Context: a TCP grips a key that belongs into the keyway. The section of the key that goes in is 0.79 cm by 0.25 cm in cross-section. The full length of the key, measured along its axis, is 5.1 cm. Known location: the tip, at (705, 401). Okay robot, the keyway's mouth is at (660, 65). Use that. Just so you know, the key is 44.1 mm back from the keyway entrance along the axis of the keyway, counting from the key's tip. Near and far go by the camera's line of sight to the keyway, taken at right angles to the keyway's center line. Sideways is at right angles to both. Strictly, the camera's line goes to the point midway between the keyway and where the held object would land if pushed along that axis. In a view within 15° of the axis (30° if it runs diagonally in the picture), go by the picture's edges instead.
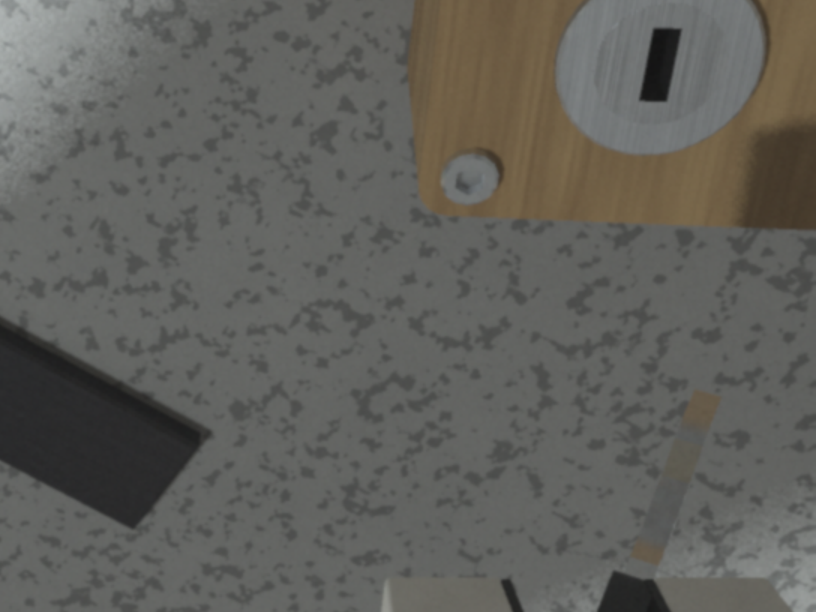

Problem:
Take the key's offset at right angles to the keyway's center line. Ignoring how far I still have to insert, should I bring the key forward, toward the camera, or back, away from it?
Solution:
I should bring it forward.
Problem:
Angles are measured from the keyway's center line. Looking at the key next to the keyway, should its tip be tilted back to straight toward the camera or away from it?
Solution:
Its tip should be tilted back away from the camera.
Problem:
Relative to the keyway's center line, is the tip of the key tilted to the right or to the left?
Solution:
right
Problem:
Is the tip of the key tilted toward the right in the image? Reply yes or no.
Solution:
yes
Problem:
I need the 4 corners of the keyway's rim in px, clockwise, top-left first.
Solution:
(653, 27), (682, 28), (666, 102), (638, 101)
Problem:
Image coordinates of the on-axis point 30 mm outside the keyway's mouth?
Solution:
(708, 192)
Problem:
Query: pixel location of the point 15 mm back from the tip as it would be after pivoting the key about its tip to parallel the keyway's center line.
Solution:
(735, 497)
